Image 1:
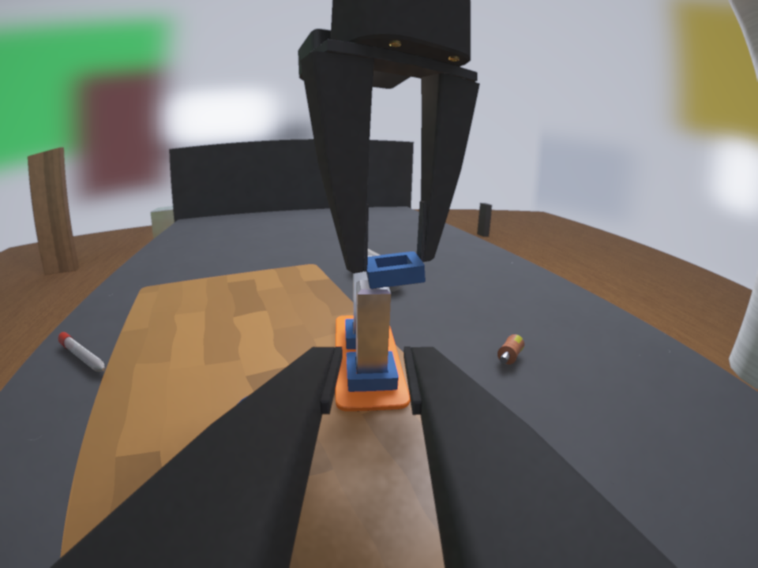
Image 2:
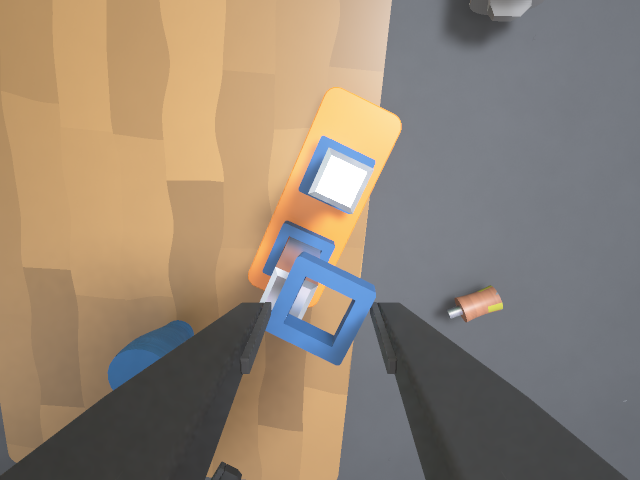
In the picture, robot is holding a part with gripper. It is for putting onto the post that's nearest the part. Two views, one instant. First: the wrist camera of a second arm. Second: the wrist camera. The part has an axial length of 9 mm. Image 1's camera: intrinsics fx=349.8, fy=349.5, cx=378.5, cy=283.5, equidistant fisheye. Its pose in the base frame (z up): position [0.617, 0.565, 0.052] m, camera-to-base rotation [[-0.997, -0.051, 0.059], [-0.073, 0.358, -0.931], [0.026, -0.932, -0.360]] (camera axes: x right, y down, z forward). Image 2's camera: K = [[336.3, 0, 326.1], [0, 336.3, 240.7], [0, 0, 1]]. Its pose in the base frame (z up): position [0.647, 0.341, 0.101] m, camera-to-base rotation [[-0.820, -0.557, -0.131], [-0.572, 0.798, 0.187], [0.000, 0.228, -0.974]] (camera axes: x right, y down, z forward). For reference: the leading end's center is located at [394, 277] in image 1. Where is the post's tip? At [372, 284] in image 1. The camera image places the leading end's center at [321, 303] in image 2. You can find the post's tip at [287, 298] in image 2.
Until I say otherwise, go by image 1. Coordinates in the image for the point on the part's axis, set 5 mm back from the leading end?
[393, 268]
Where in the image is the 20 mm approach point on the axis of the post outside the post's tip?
[373, 248]
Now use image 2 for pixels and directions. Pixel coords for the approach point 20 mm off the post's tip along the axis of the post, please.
[279, 323]
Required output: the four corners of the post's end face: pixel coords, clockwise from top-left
[277, 275], [310, 289], [296, 320], [263, 306]
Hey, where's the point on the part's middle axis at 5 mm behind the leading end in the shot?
[320, 307]
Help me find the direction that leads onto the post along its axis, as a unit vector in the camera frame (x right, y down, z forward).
[0.00, -0.23, 0.97]
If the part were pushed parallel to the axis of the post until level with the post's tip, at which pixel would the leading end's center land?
[321, 300]
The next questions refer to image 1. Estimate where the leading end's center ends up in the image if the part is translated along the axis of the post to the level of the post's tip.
[394, 281]
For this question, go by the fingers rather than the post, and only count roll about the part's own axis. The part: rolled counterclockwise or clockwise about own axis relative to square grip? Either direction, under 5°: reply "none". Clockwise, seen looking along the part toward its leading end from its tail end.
Clockwise
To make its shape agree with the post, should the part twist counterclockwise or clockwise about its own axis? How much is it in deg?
0°
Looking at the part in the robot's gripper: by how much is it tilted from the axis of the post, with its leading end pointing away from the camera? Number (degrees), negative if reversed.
-1
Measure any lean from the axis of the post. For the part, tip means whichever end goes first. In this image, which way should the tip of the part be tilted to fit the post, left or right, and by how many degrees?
Left, 7 degrees
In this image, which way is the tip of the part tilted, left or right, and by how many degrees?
Right, 7 degrees
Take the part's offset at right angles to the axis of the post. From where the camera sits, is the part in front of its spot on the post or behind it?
behind
